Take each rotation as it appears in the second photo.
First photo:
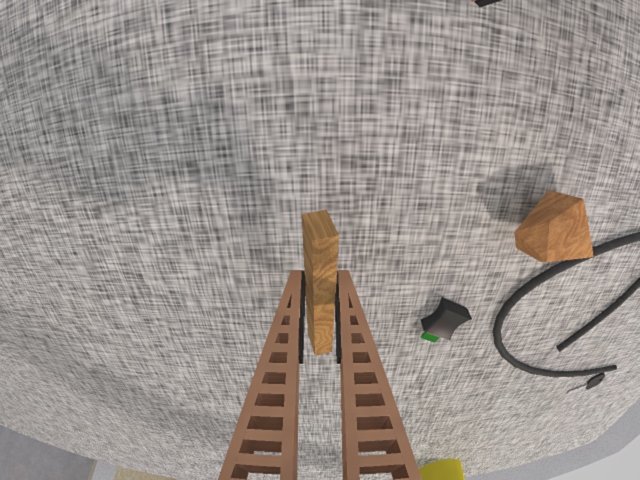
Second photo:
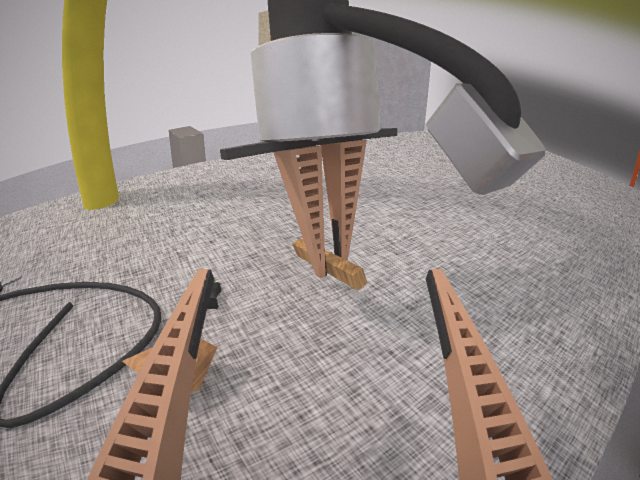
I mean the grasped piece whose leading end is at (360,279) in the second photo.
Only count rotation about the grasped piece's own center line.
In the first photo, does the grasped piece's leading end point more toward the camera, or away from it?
Toward

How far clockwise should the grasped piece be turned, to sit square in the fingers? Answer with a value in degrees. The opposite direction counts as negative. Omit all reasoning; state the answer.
17
